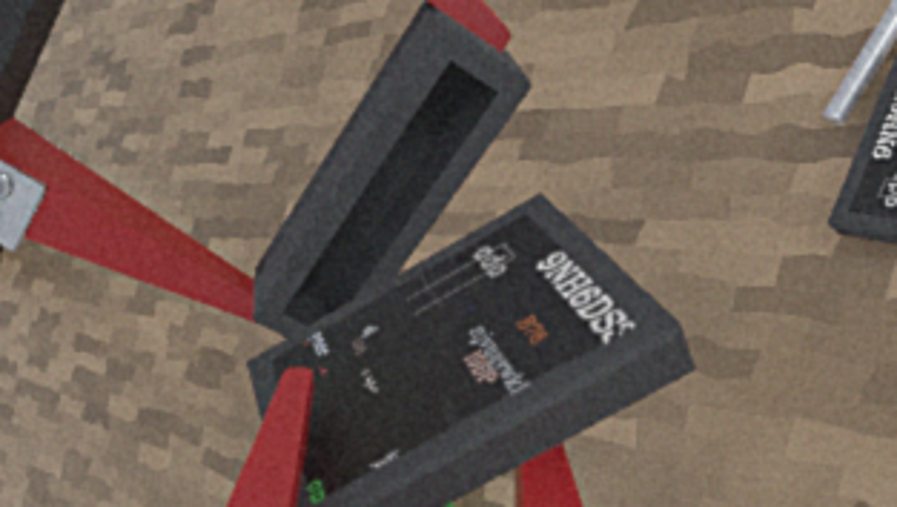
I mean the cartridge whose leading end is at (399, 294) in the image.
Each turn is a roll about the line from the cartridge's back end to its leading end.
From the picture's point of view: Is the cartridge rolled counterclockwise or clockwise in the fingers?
counterclockwise
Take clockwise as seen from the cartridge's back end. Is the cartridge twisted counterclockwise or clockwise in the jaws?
counterclockwise
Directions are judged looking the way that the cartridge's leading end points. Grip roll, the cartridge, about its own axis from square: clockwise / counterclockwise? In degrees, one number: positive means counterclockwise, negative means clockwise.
28
